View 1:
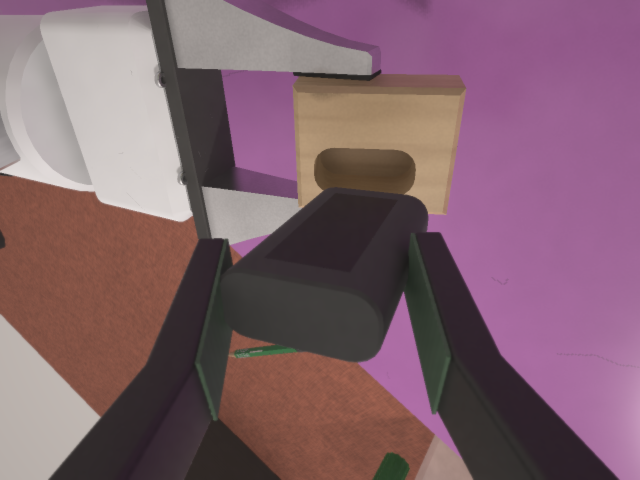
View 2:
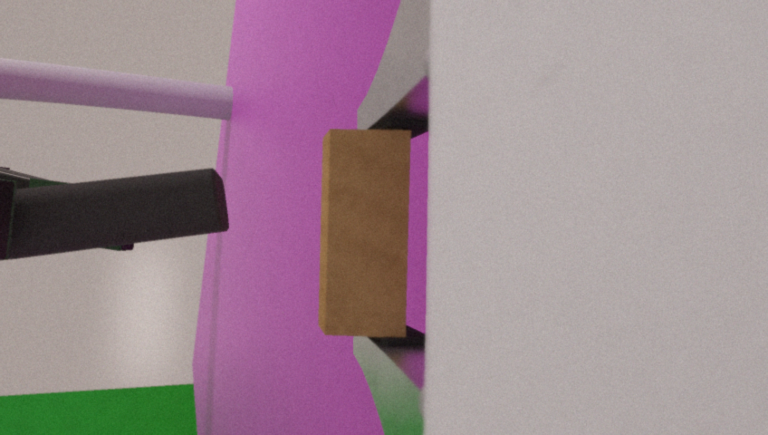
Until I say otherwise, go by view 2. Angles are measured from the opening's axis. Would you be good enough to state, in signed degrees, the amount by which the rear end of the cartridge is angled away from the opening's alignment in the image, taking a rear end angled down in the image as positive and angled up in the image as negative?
+9°
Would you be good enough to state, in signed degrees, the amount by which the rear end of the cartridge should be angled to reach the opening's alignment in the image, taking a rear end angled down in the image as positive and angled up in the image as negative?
-9°
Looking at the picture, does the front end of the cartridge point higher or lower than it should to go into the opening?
higher
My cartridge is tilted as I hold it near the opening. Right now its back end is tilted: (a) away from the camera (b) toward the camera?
b
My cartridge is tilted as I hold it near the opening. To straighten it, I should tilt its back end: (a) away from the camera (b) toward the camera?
a
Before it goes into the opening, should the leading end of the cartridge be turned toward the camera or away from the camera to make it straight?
toward
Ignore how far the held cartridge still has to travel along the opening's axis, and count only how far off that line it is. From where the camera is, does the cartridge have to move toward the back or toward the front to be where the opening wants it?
front
